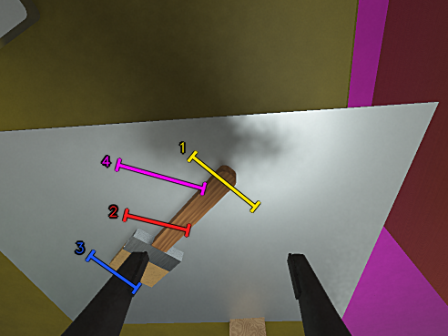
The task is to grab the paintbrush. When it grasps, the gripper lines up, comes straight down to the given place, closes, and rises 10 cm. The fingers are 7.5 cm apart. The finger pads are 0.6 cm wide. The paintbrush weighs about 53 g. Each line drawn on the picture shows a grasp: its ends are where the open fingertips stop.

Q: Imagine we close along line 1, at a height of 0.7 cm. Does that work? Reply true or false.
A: true
